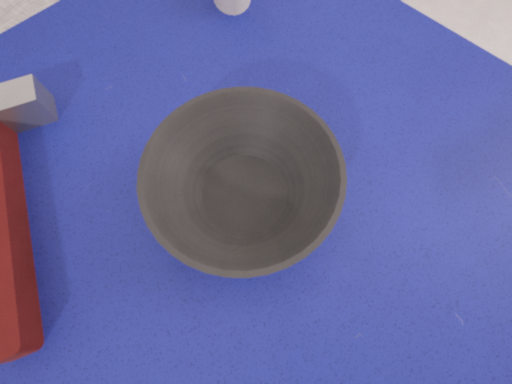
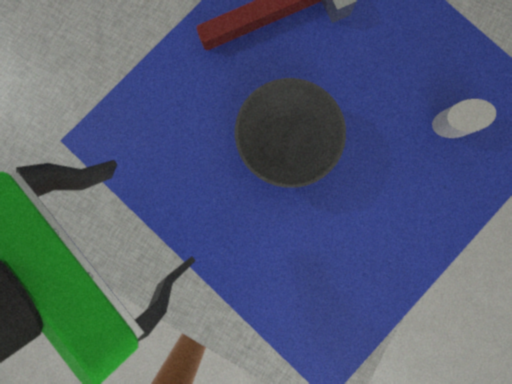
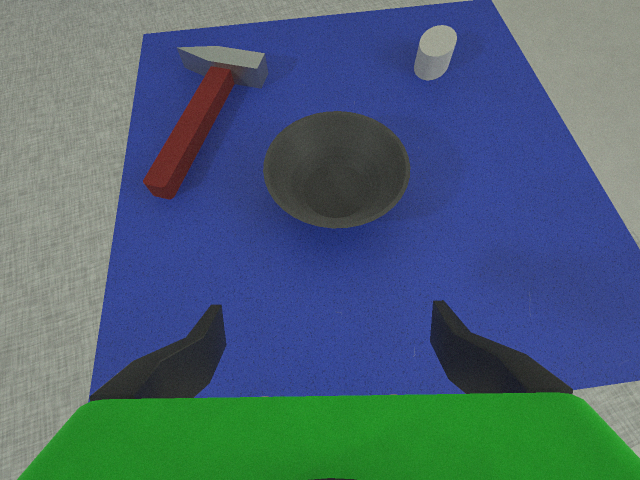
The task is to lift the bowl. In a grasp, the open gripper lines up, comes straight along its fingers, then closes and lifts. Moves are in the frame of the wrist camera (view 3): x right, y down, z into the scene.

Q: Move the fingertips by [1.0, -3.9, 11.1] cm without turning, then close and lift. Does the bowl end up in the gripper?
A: No
